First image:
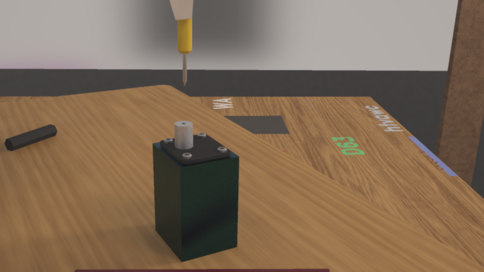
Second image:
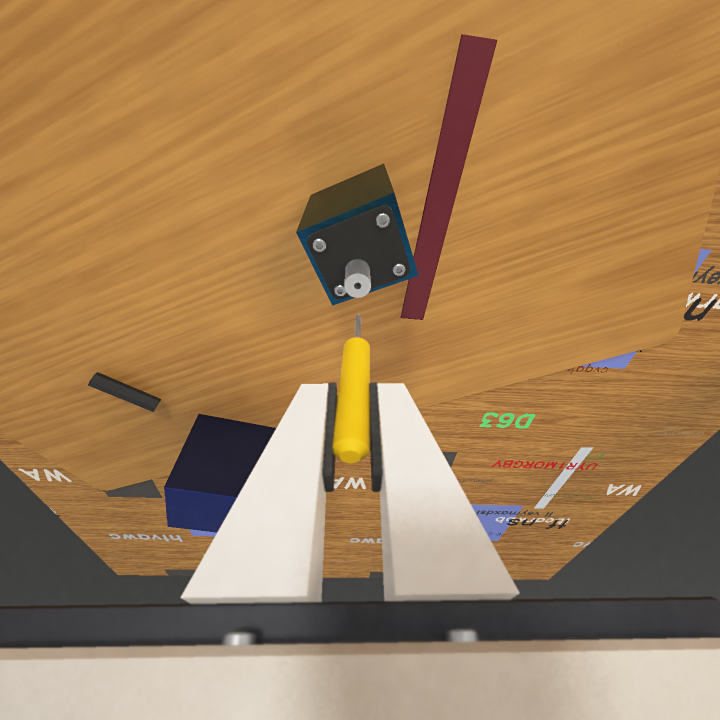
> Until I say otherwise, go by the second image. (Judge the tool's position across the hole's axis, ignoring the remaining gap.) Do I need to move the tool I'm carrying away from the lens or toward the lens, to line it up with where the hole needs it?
I need to move it away from the lens.
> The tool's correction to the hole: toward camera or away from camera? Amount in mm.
Away from camera, 1.0 mm.
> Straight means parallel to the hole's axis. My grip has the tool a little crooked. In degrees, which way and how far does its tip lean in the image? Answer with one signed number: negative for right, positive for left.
-2°
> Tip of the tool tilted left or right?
Right
